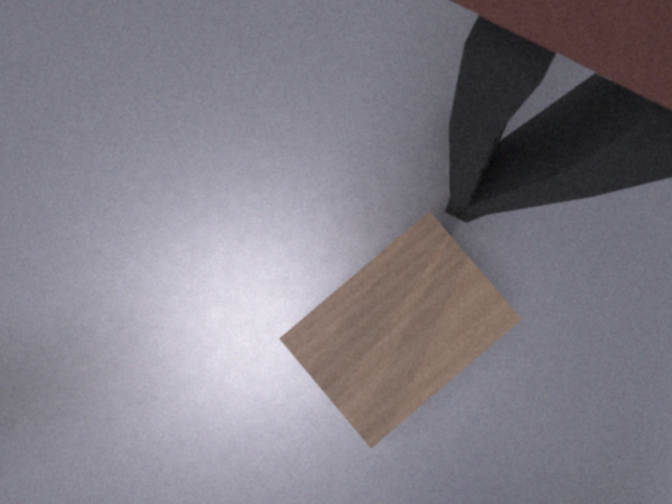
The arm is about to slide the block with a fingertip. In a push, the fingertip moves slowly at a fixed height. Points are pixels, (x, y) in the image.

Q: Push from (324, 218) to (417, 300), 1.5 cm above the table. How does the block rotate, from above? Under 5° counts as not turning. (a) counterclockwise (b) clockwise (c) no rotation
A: b
